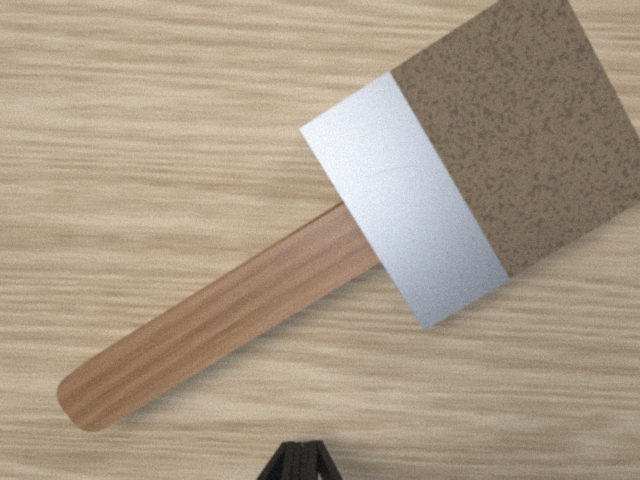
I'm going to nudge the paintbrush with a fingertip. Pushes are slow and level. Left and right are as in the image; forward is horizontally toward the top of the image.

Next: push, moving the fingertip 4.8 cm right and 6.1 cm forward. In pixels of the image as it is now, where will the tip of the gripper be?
(480, 244)

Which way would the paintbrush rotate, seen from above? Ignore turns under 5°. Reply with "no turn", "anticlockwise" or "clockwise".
anticlockwise
